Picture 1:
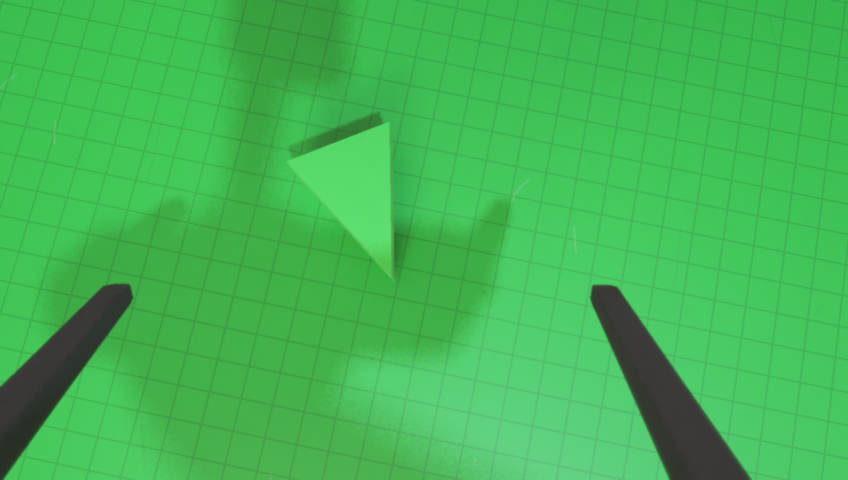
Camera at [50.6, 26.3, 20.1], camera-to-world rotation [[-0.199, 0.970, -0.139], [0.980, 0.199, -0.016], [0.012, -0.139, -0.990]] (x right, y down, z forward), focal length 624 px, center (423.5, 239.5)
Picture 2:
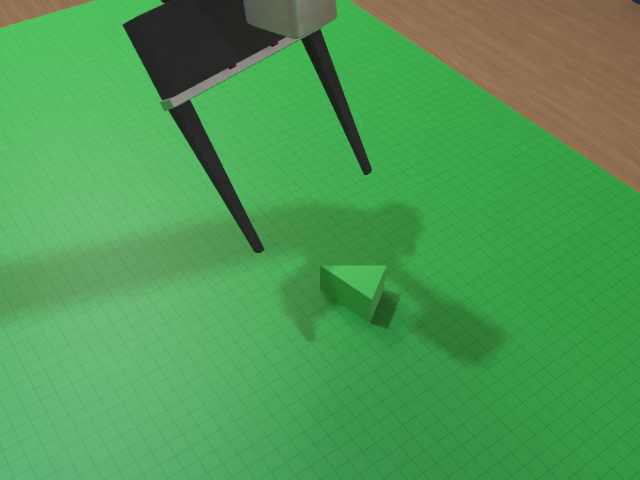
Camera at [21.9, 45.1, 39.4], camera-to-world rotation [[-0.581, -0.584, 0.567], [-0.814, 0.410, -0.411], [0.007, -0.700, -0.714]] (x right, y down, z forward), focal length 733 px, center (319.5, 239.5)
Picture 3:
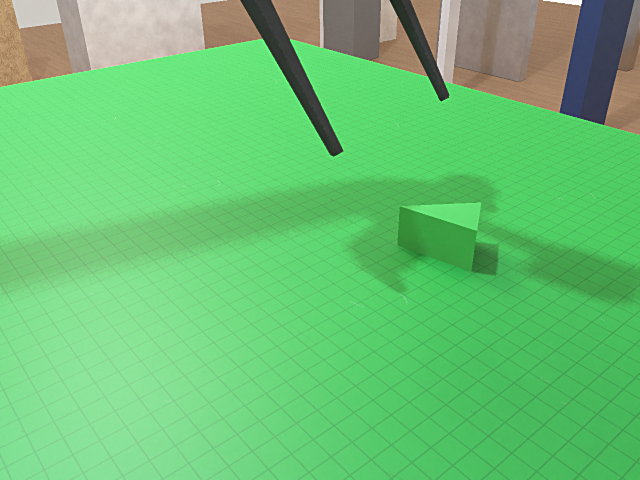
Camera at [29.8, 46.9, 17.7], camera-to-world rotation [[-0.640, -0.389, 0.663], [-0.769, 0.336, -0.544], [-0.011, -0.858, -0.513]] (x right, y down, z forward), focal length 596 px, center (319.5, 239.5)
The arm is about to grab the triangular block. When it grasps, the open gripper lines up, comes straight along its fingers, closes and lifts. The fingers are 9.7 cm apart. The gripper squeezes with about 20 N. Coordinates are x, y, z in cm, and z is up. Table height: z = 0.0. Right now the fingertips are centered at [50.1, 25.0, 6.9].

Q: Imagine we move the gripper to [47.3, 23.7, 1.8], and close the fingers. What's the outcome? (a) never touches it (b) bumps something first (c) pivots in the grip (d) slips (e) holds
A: e
